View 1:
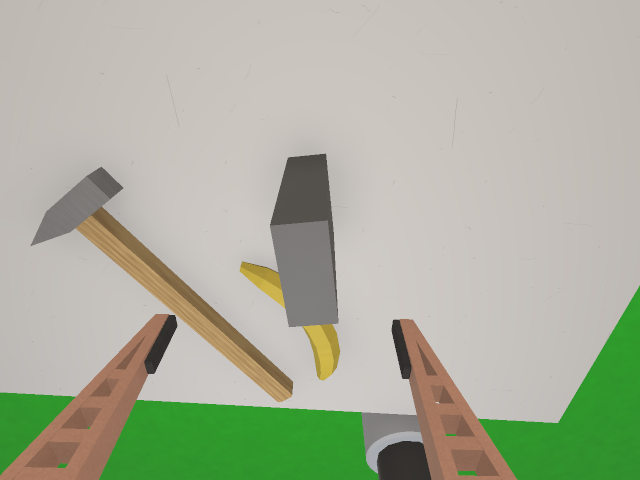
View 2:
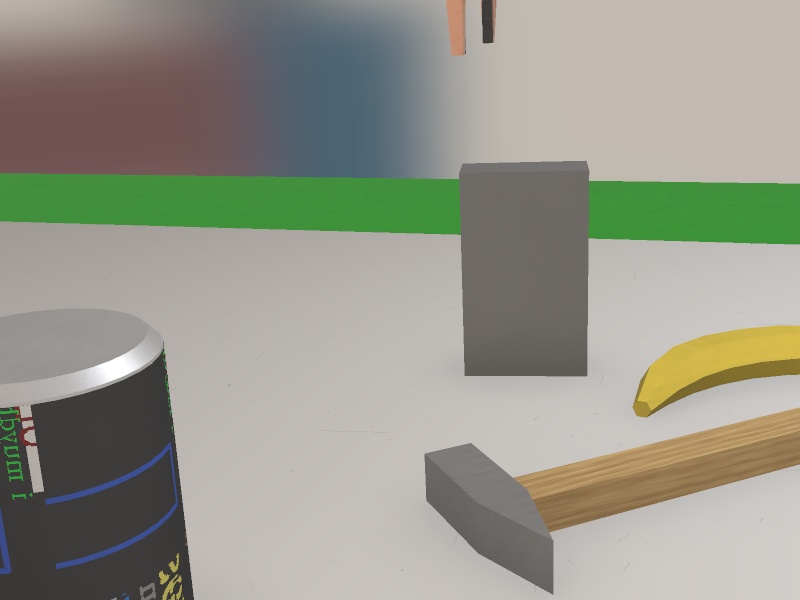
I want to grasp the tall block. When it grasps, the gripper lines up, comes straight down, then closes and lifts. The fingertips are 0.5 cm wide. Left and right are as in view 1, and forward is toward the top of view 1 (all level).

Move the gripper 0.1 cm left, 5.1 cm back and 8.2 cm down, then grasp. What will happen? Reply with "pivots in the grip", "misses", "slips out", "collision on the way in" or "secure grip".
secure grip

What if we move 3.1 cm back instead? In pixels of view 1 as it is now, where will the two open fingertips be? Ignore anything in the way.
(191, 379) and (384, 383)

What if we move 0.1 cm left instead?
(174, 320) and (389, 324)

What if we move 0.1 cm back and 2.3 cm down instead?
(196, 283) and (382, 287)

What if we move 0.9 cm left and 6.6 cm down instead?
(201, 233) and (352, 236)

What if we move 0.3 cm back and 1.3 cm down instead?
(189, 303) and (385, 307)

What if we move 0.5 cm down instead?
(181, 310) and (389, 315)

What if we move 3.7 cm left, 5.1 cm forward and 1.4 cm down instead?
(48, 168) and (286, 174)

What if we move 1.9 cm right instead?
(229, 320) and (444, 324)
